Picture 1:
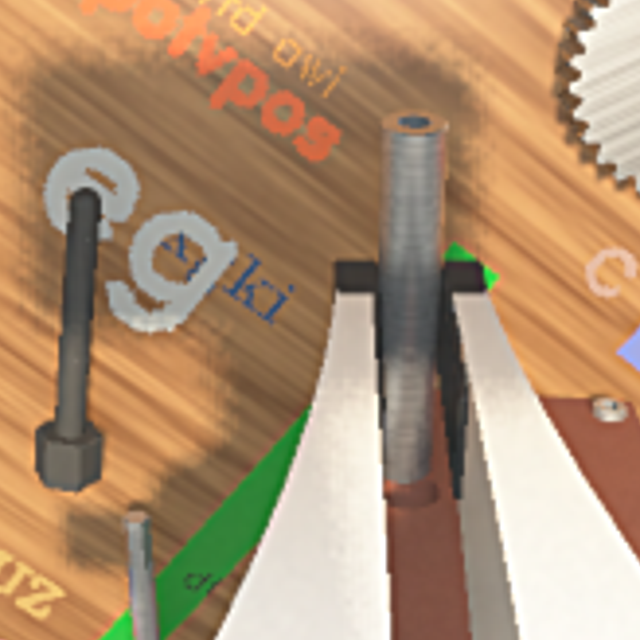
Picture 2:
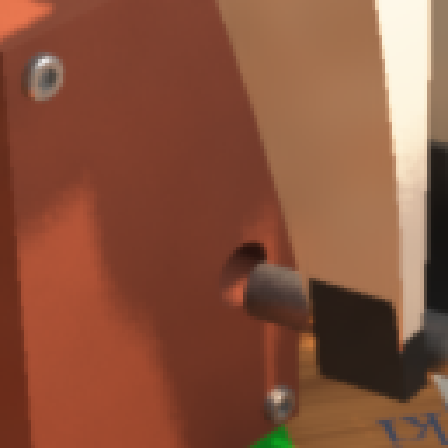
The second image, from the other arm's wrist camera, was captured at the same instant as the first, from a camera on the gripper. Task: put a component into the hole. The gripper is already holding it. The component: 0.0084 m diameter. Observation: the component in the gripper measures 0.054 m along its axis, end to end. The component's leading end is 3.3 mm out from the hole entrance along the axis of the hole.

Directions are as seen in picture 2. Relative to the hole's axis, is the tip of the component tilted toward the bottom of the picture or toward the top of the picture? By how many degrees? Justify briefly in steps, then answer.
Tip at [260, 290]
30 mm back along its center line: [429, 341]
If it were straight, that would be at [418, 375]
The difference has a component of 35.0 px toward the top of the picture
At about 7.15 px/mm, that's 35.0 / 7.15 = 4.9 mm
Its rear end leans asin(4.9 / 30) = 9° that way, so its tip points toward the bottom of the picture
Answer: 9° down
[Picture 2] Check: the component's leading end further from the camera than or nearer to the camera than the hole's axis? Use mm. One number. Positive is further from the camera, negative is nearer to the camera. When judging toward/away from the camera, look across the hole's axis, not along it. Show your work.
Picture 2: tip at [260, 290], hole at [242, 274]
Picture 1: tip at [403, 465], hole at [403, 489]
Let g be the gap along the axis, d the offset away from picture 2's camera, and s the offset downward in picture 2
s ≈ 0.8 mm
In picture 2 it looks 3.4 mm out along the axis: 0.83 g + 0.56 d = 3.4
In picture 1 it looks -0.5 mm across the axis (right is positive): -0.8 d + 0.6 s = -0.5
Solving: g = 3.3 mm, d = 1.2 mm
Answer: 1.2
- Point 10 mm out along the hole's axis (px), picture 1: [411, 430]
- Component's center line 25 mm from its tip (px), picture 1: [408, 321]
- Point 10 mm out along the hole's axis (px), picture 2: [292, 301]
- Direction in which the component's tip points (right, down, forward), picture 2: [-0.72, -0.23, 0.66]
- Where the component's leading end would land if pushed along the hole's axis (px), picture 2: [244, 281]
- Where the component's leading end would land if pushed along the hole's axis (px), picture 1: [400, 484]
